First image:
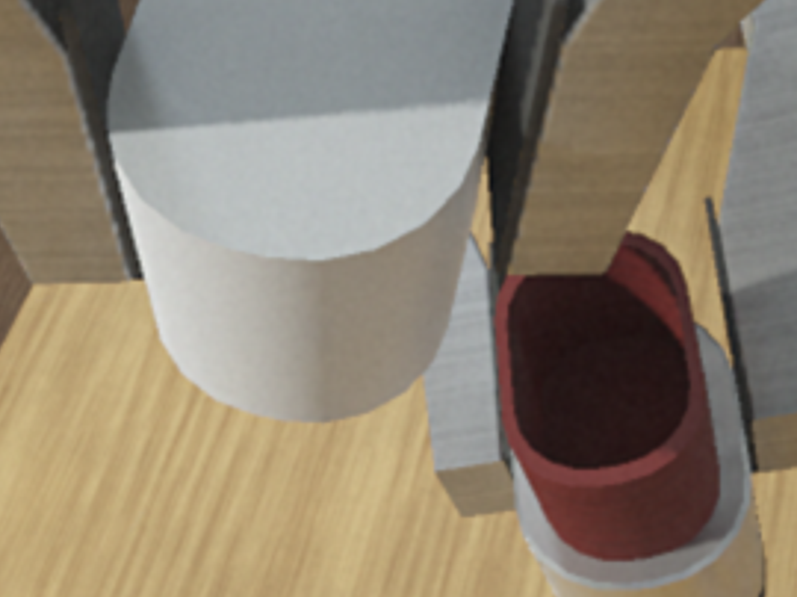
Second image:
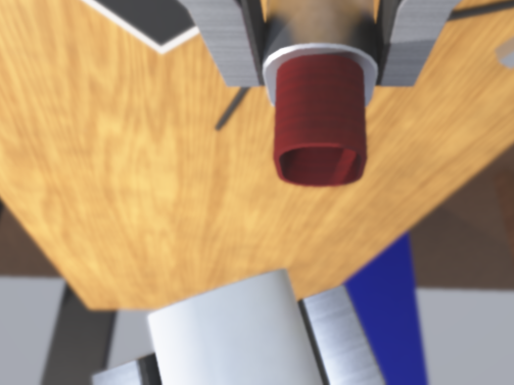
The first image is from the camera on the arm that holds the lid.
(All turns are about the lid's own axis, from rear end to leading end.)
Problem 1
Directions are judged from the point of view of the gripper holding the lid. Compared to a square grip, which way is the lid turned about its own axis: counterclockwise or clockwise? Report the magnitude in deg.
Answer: Clockwise, 15 degrees

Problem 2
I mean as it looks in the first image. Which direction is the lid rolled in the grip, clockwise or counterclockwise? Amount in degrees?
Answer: Clockwise, 15 degrees

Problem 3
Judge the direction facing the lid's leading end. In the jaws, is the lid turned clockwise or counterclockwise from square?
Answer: Counterclockwise

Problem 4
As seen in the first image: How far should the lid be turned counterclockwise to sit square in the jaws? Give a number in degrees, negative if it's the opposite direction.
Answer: 15
